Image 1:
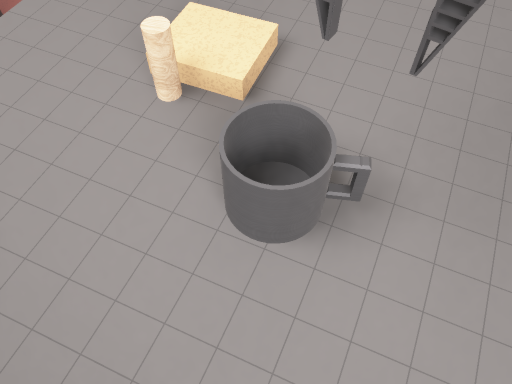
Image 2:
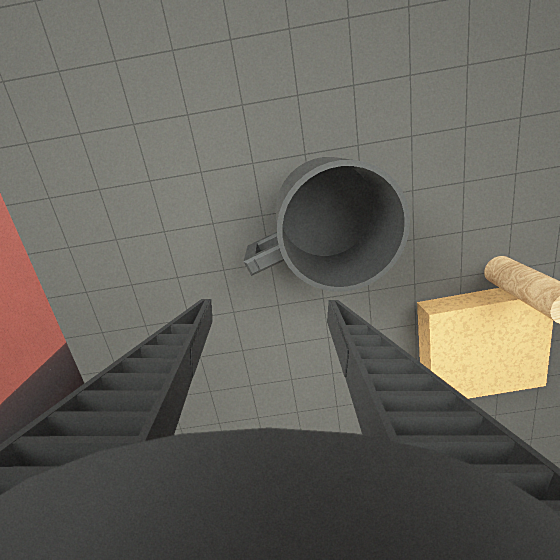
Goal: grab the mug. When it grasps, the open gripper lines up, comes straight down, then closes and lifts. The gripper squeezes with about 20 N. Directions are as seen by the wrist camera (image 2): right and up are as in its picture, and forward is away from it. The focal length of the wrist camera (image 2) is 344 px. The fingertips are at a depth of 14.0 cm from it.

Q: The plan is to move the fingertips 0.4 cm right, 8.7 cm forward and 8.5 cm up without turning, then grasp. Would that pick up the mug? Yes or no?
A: No
